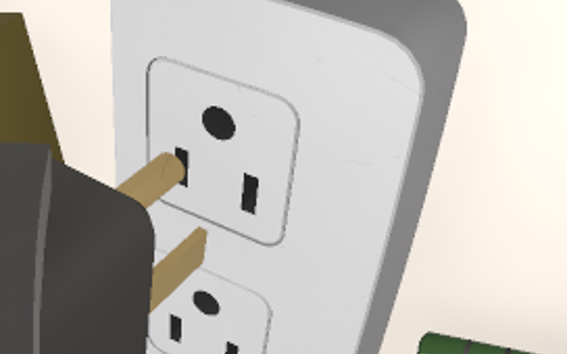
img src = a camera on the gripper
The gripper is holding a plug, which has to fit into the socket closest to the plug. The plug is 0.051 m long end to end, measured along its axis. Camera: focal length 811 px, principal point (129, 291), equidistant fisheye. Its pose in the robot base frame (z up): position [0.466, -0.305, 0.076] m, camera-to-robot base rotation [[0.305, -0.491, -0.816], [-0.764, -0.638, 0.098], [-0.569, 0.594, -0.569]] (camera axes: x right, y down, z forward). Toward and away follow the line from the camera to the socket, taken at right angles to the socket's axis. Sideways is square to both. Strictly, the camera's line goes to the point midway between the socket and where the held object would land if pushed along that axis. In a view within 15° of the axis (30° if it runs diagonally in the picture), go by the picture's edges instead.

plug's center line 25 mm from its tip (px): (56, 293)
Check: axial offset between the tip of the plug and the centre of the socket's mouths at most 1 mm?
no
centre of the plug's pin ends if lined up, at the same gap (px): (169, 200)
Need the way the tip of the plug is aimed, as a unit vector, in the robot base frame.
[-0.02, -0.05, -1.00]
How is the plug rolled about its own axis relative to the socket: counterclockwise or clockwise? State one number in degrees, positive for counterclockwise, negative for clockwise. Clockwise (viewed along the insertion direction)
-2
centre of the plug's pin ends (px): (169, 198)
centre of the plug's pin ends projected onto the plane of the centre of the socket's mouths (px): (216, 152)
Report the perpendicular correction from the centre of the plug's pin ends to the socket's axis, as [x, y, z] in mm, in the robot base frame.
[-0.3, -0.1, 0.0]
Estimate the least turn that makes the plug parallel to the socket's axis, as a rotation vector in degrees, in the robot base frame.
[3, -1, 0]
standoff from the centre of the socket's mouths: 1.4 cm
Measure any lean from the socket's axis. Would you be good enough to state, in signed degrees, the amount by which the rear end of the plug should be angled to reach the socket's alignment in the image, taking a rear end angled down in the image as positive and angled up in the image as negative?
+3°
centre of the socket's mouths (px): (216, 154)
